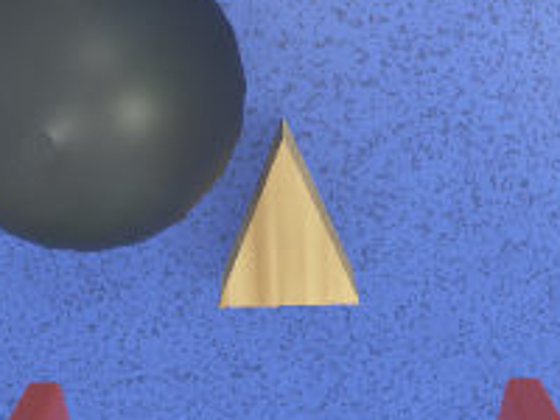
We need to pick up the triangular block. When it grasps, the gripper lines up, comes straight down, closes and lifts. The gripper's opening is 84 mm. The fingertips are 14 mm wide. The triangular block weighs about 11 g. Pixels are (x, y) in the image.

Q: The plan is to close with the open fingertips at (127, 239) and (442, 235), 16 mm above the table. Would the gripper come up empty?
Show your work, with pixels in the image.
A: Way in: clear.
The fingers overlap it by 3 mm from their tips.
Width at the pads: 27 mm
Once gripped, the pads press on it about 20° from head-on.
Weight: about 11 g
Center of mass: (286, 237), 3 mm horizontally from the middle of where it's gripped
The pads can hold that.
Answer: No.
